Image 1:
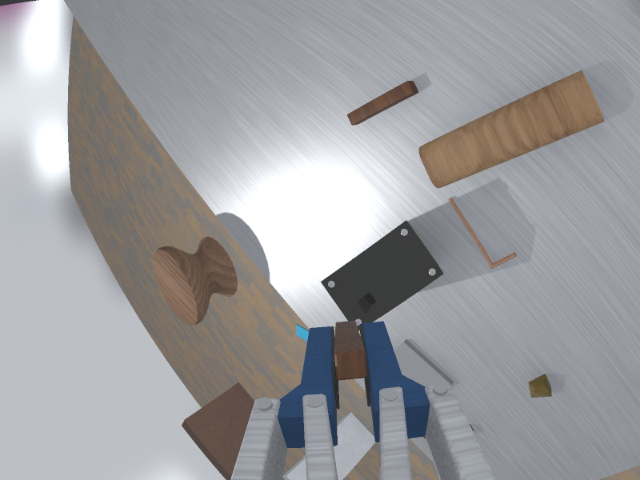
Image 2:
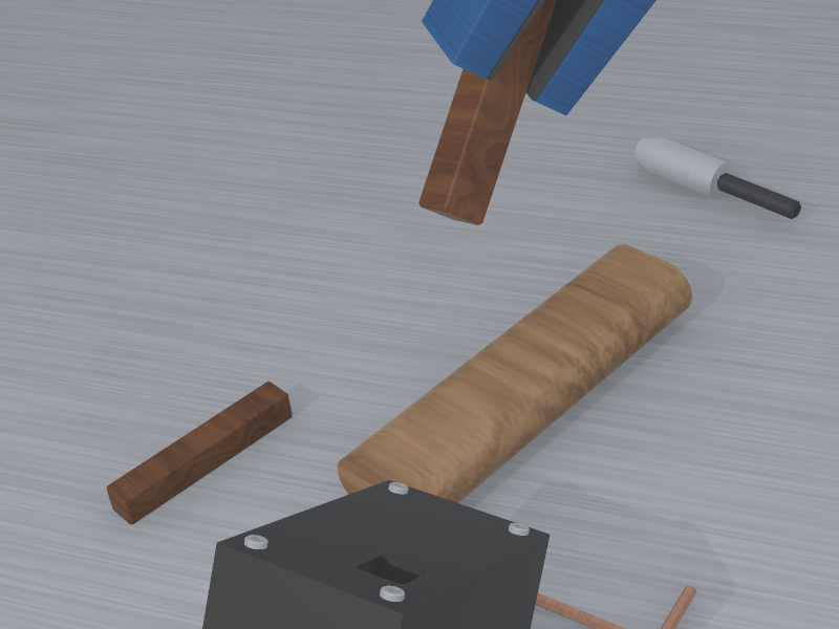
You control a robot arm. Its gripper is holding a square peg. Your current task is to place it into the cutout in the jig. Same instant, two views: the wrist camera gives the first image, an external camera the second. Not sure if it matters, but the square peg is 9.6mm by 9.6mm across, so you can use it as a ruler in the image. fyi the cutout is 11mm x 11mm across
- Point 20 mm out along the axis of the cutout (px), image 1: (363, 310)
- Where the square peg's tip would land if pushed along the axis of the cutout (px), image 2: (383, 566)
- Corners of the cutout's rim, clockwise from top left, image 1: (356, 301), (369, 292), (379, 305), (365, 314)
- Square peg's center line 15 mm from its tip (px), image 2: (474, 141)
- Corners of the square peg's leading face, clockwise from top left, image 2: (420, 207), (444, 212), (478, 225), (453, 220)
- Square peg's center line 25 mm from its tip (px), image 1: (347, 342)
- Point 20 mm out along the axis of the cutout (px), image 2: (410, 473)
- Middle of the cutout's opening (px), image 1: (367, 303)
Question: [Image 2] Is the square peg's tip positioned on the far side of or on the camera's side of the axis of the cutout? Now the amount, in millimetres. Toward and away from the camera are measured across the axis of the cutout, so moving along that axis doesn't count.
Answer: 0.8 mm to the far side
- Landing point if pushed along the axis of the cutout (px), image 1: (366, 300)
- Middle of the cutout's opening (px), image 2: (391, 569)
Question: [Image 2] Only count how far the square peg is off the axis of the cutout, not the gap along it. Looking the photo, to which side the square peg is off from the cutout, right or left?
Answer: Left
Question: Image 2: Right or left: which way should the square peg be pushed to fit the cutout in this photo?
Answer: It should be pushed to the right.
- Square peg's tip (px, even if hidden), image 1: (346, 331)
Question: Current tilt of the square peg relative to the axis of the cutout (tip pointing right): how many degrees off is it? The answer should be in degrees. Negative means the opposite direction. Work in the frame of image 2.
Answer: -8
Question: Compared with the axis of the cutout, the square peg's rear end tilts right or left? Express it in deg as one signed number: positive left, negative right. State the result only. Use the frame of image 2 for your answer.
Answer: -8
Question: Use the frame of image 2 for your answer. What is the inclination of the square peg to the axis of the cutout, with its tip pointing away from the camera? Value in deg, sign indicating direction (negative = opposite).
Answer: -11
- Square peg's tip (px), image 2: (449, 216)
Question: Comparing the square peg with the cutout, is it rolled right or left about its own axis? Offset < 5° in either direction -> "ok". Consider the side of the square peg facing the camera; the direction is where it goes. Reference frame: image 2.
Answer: Left
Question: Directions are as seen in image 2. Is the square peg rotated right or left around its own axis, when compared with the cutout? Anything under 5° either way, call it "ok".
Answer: Left
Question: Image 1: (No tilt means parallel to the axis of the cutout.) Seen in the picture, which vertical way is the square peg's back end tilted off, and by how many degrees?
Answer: Up, 6°
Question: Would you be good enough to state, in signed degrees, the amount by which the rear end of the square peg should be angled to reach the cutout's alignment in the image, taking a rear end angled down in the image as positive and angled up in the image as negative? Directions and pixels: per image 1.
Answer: +6°
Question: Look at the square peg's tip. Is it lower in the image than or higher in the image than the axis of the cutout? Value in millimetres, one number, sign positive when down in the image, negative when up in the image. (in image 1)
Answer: -1.6
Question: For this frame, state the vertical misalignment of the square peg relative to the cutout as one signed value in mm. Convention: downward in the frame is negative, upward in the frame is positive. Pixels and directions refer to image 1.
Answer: +1.6 mm
